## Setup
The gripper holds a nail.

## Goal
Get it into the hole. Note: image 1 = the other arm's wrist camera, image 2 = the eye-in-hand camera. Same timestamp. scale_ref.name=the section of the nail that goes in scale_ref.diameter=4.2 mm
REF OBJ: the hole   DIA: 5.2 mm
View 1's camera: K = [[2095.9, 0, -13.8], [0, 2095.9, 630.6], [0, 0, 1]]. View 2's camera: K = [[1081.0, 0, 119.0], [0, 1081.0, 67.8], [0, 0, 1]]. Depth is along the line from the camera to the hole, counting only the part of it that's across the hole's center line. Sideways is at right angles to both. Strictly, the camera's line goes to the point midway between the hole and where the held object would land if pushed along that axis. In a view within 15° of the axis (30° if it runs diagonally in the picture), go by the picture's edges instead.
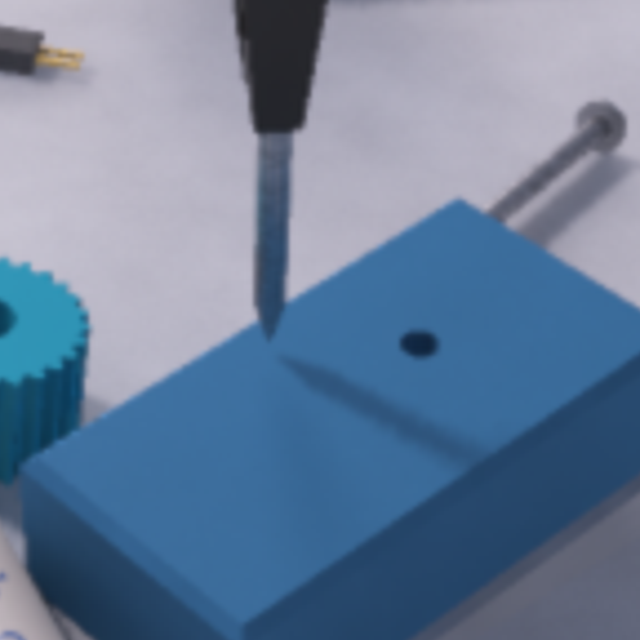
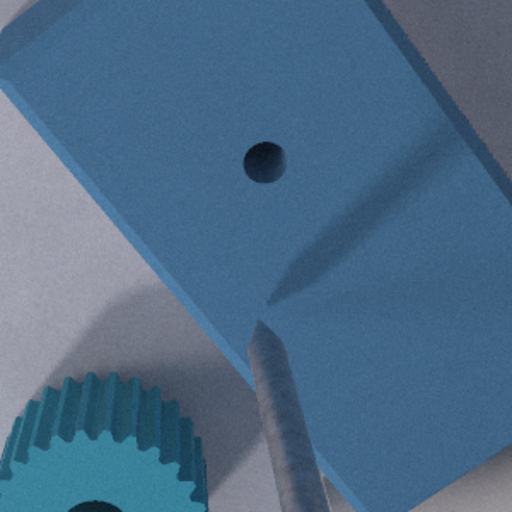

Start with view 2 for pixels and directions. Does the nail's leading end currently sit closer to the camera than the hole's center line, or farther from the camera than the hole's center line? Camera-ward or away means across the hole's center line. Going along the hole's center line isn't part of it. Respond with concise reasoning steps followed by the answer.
View 2: tip at [259, 322], hole at [265, 162]
View 1: tip at [268, 340], hole at [419, 344]
Let g be the gap along the axis, d the offset away from view 2's camera, and s the offset to the right in view 2
s ≈ -7.3 mm
In view 2 it looks 16.8 mm out along the axis: 0.38 g + 0.92 d + 0.07 s = 16.8
In view 1 it looks -1.5 mm out along the axis: 0.75 g - 0.38 d - 0.54 s = -1.5
Solving: g = 1.9 mm, d = 18.0 mm
=> Farther
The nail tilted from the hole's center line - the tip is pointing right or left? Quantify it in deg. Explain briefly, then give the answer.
Tip at [259, 322]
30 mm back along its center line: [300, 488]
If it were straight, that would be at [311, 483]
The difference has a component of 12.5 px left
At about 10.88 px/mm, that's 12.5 / 10.88 = 1.1 mm
Its tail end leans asin(1.1 / 30) = 2° that way, so its tip points right
=> 2 degrees right
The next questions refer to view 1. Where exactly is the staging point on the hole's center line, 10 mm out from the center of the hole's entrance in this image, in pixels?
[427, 283]
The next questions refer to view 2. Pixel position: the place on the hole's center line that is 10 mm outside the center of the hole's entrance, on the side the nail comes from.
[280, 195]
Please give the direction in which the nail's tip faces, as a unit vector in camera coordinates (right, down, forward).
[0.00, -0.29, 0.96]
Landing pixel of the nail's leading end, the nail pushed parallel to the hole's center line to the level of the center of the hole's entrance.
[257, 314]
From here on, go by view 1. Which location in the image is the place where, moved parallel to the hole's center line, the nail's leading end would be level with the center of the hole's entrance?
[268, 351]
